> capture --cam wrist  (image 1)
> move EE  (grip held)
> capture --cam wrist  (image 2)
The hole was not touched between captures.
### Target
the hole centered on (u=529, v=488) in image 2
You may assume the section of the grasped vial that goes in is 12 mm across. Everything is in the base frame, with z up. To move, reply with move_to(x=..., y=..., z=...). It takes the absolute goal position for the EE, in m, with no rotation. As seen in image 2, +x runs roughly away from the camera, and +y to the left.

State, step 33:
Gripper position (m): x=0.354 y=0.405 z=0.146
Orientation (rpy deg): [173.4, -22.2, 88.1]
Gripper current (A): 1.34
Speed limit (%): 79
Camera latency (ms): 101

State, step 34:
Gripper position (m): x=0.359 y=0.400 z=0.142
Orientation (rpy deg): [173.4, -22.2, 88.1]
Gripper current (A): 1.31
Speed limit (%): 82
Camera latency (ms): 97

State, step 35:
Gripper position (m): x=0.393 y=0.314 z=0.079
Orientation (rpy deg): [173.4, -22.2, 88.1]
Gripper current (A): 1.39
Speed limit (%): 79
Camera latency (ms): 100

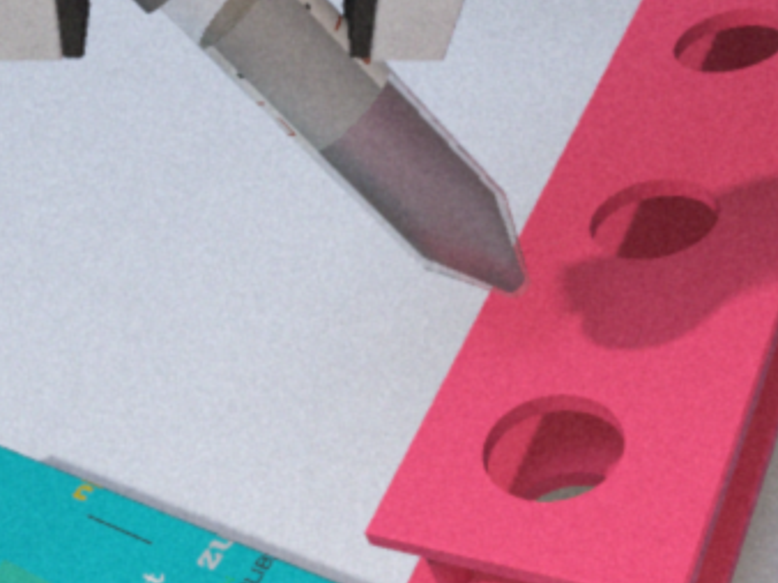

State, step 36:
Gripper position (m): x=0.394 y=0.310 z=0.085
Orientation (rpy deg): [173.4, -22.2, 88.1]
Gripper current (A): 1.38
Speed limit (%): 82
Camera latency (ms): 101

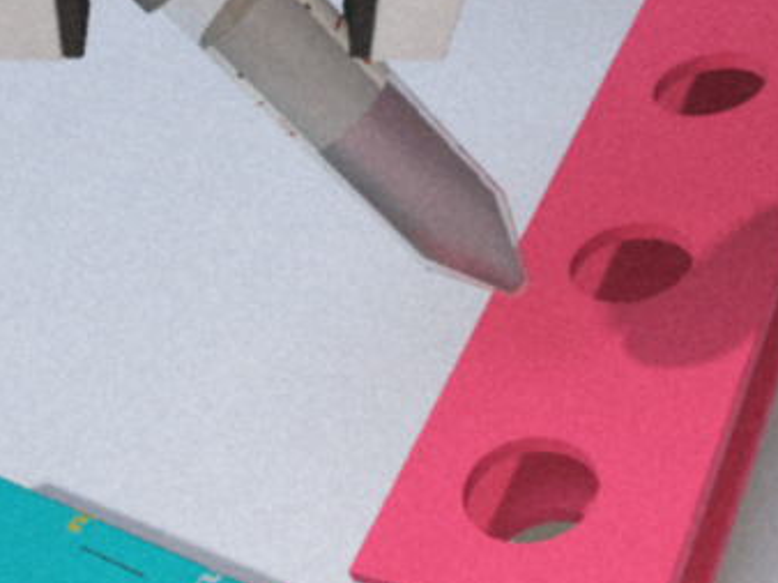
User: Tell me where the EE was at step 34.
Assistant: x=0.359 y=0.400 z=0.142

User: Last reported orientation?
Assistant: [173.4, -22.2, 88.1]
